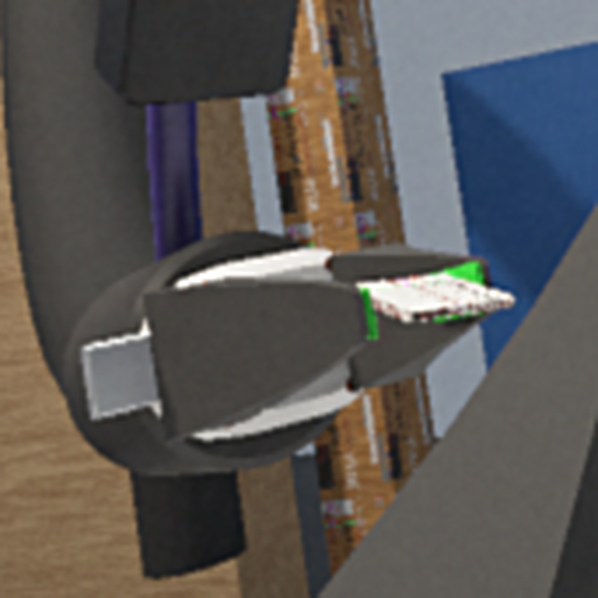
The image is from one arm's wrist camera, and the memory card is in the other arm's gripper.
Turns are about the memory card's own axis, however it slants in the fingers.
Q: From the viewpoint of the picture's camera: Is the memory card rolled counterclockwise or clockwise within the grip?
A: Clockwise
